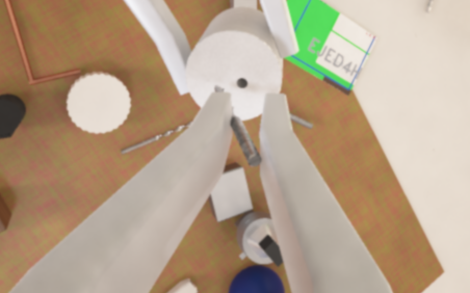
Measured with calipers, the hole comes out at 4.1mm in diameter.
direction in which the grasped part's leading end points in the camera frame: [-0.25, -0.32, 0.91]
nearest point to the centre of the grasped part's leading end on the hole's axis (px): (240,89)
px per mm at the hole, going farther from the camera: 2.6
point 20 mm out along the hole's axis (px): (236,106)
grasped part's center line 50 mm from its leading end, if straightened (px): (190,163)
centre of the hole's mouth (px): (242,83)
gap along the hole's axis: 5.6 mm
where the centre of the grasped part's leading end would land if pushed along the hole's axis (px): (221,82)
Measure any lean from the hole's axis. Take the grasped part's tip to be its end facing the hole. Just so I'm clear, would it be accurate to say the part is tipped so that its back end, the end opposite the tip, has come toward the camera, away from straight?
Yes
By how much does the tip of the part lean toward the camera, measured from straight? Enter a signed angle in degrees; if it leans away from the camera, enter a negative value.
-8°
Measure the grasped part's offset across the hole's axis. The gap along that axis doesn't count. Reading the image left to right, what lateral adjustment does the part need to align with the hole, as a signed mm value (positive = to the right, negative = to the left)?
+7.3 mm
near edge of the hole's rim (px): (243,78)
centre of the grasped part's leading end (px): (218,88)
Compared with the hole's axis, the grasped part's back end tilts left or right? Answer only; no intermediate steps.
right
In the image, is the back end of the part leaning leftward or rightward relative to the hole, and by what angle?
Rightward, 16°
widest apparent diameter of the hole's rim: 11 px
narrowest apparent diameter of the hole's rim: 10 px
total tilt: 18°
